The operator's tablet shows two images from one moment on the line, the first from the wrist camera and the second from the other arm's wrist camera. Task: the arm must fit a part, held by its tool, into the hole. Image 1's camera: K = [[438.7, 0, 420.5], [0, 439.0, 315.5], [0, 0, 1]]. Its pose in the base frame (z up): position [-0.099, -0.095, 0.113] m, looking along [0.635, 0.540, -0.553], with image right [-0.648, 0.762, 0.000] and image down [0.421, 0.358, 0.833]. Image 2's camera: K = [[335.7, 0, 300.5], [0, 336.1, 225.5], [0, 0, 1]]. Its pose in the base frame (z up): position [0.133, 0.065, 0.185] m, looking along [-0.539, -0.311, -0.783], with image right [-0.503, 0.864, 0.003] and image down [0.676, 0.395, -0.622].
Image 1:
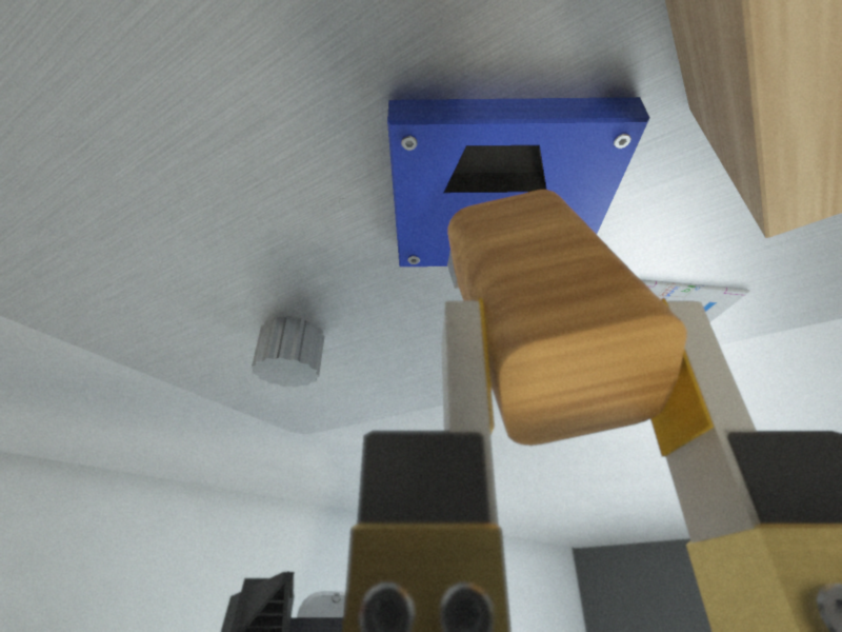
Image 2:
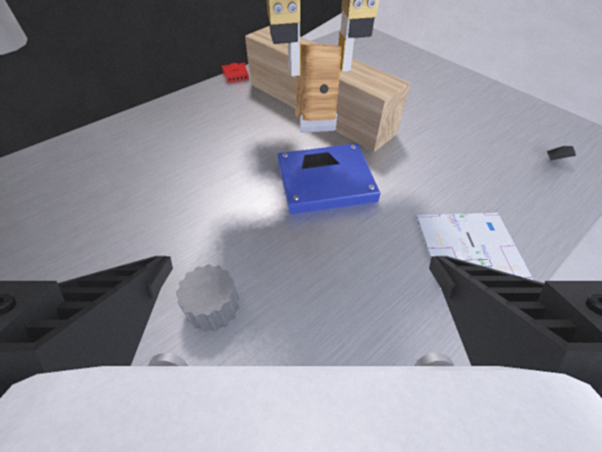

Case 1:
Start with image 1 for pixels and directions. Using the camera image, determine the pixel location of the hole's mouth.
(498, 170)
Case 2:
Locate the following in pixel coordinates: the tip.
(497, 226)
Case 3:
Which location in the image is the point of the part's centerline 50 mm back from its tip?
(578, 367)
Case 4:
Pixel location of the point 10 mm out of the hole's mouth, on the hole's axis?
(502, 194)
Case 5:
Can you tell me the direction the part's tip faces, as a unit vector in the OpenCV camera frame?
[-0.11, -0.59, 0.80]
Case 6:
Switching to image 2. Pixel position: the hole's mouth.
(318, 159)
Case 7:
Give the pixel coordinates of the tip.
(314, 129)
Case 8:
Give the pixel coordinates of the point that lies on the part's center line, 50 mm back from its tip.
(319, 52)
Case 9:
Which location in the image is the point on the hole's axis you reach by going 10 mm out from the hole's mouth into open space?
(319, 149)
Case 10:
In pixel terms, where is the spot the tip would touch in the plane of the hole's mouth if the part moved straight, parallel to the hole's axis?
(313, 157)
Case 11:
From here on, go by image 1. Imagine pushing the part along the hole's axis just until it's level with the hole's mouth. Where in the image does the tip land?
(488, 158)
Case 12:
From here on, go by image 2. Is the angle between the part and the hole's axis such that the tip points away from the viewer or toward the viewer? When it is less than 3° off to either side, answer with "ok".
toward
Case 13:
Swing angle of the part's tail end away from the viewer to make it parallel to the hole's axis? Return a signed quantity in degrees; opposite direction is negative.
-21.1
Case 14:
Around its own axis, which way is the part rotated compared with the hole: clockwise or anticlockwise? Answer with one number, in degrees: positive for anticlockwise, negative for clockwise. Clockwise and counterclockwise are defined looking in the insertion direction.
9.4
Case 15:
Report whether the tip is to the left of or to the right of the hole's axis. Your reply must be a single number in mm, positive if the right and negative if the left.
-4.2
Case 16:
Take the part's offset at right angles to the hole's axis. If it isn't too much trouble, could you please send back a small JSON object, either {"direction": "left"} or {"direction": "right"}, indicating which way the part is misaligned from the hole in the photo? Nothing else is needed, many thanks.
{"direction": "left"}
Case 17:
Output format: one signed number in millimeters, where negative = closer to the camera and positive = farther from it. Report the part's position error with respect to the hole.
2.9
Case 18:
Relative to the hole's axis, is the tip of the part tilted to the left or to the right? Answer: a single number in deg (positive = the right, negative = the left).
-1.2
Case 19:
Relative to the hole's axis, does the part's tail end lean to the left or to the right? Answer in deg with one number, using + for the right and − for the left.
1.2
